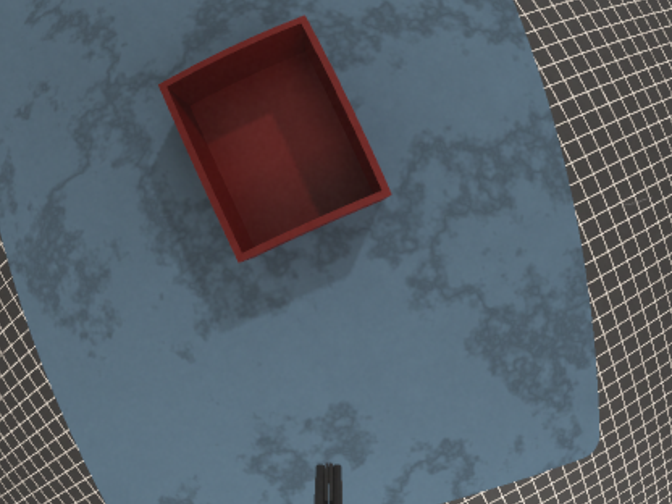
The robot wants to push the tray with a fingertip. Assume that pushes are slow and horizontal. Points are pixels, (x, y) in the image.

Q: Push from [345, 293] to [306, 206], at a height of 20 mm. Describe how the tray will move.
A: It slides along with almost no turn.
